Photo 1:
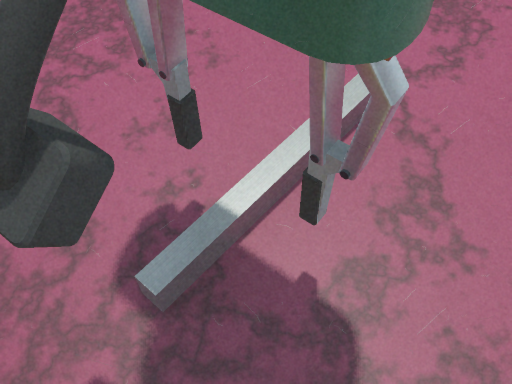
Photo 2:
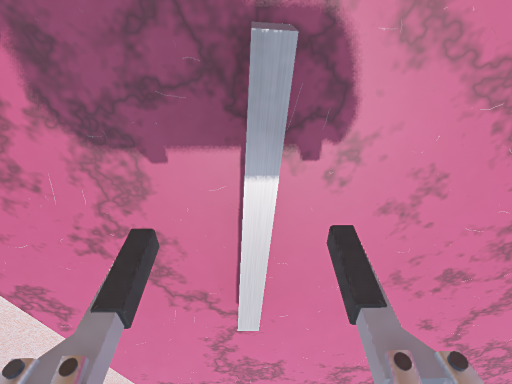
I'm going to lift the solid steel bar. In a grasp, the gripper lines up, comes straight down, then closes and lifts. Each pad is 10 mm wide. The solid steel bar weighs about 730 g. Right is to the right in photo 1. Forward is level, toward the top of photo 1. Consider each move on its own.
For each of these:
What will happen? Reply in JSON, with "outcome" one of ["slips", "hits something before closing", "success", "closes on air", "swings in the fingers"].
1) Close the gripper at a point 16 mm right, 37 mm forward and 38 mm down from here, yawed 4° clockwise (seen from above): {"outcome": "success"}
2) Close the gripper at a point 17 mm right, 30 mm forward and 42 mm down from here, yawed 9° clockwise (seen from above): {"outcome": "success"}
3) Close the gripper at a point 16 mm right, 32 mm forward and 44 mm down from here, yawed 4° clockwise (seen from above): {"outcome": "success"}
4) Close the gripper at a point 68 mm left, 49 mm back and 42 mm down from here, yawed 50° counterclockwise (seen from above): {"outcome": "hits something before closing"}
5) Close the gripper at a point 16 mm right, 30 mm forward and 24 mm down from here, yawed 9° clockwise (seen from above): {"outcome": "closes on air"}
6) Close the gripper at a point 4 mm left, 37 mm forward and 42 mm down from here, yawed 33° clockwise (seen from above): {"outcome": "swings in the fingers"}
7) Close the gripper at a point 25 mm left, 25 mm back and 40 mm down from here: {"outcome": "swings in the fingers"}
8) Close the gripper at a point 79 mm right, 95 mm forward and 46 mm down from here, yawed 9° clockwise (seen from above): {"outcome": "swings in the fingers"}
